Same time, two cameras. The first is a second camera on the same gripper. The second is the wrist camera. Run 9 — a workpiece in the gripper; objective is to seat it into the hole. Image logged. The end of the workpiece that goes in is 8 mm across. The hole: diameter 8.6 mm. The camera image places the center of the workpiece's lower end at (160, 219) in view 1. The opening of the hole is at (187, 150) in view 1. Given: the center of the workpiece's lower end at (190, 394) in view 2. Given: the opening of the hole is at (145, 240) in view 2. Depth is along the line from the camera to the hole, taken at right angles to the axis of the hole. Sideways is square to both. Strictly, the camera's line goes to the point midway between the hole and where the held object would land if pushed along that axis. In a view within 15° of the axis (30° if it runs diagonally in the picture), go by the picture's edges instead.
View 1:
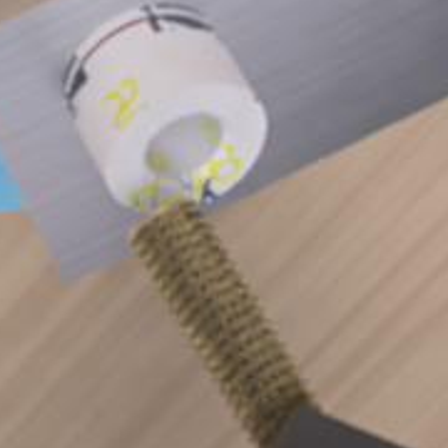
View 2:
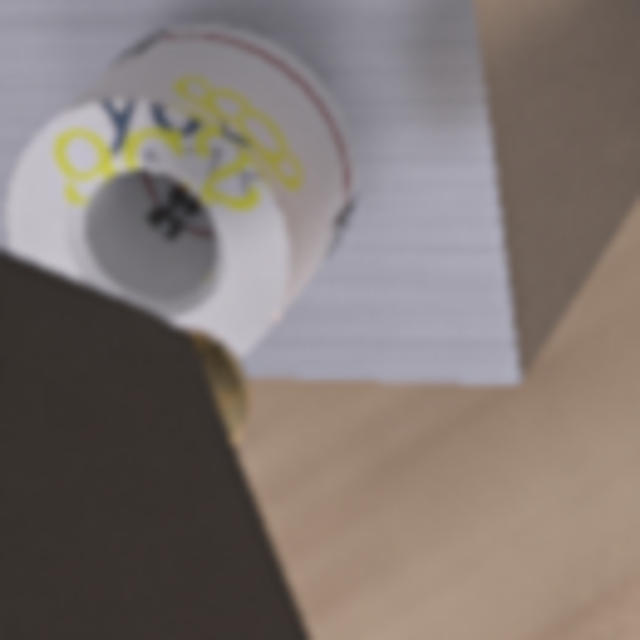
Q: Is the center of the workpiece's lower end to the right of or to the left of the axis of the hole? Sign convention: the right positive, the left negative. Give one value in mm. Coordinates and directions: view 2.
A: +7.7
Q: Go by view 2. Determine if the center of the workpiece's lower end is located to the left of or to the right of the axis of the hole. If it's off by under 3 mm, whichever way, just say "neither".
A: right
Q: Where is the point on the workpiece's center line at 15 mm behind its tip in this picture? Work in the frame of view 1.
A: (240, 348)
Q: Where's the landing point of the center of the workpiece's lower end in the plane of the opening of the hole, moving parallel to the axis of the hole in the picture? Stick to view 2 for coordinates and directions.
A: (254, 317)
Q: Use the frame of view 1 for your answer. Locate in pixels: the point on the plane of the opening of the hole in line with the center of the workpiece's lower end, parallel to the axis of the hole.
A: (121, 147)
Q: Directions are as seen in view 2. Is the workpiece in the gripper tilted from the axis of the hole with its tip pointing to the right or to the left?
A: right
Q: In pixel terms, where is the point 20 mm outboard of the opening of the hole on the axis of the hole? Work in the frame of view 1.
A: (267, 289)
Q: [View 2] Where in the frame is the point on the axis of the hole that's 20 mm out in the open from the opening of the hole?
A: (9, 389)
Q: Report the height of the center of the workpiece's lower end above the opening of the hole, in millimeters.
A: 10.4
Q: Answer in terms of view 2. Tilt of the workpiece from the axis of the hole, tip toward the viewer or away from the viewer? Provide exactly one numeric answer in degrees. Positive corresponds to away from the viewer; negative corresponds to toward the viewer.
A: +12
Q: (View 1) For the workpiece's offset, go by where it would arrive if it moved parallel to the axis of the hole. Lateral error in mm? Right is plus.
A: -5.6 mm
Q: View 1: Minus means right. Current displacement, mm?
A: 5.6 mm
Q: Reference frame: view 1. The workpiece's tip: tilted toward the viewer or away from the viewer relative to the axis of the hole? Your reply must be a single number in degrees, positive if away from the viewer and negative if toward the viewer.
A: -21
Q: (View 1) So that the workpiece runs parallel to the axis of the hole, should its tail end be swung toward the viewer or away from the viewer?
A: toward
